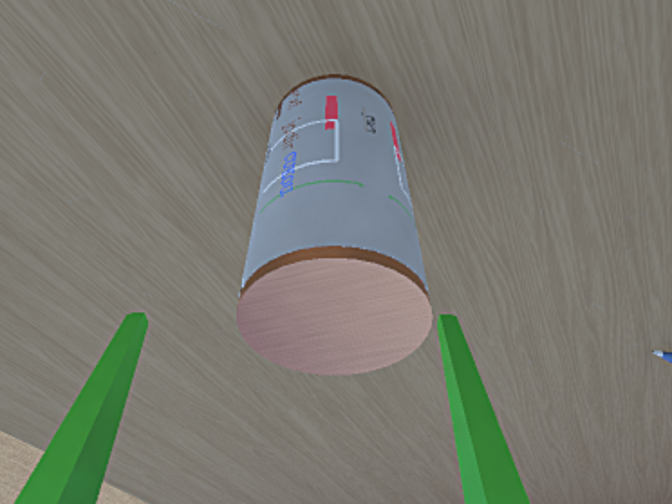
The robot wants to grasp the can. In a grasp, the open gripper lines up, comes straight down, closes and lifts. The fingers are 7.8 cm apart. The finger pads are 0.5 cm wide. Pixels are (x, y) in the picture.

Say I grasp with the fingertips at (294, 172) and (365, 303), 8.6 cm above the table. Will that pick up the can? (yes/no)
yes
